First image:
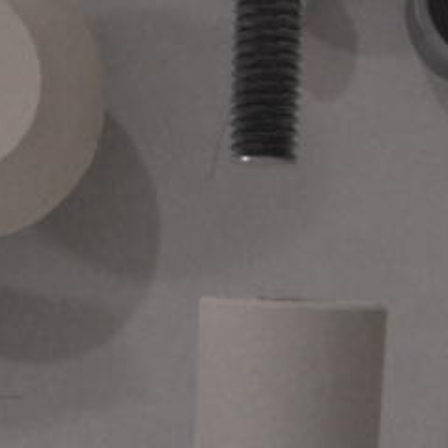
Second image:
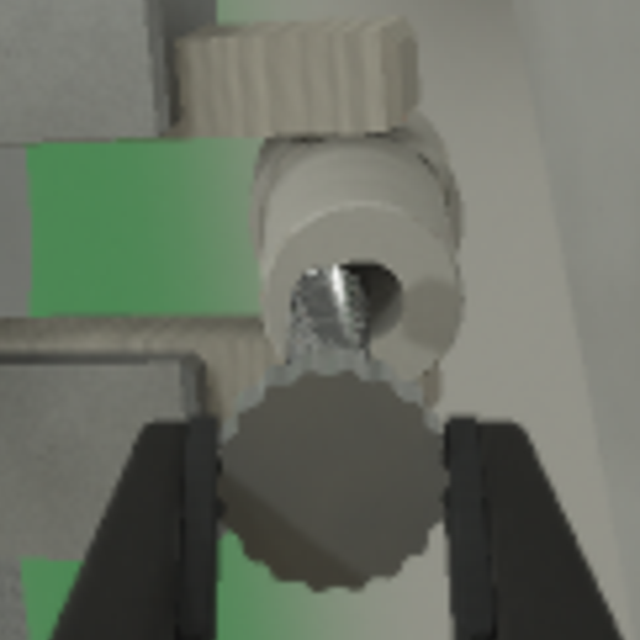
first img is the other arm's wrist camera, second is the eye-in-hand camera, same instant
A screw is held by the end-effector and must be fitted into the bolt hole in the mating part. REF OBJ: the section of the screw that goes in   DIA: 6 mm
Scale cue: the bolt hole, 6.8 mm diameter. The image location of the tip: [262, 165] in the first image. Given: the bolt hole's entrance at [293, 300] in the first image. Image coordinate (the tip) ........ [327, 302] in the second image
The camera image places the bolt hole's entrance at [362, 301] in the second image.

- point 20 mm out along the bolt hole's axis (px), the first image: [305, 57]
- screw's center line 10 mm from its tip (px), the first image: [268, 36]
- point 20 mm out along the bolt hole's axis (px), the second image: [367, 372]
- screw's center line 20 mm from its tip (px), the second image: [329, 378]
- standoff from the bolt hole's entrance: 11.0 mm
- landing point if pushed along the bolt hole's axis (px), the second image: [326, 267]
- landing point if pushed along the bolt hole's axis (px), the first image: [257, 299]
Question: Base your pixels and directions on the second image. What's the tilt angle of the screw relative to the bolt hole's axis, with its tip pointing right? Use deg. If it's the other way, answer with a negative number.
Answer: 0.0
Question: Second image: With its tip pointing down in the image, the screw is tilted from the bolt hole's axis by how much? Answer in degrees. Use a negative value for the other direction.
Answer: 0.0
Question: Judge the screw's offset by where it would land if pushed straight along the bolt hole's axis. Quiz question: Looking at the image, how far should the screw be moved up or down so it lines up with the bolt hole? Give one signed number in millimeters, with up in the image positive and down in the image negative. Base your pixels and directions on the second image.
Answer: -2.9 mm
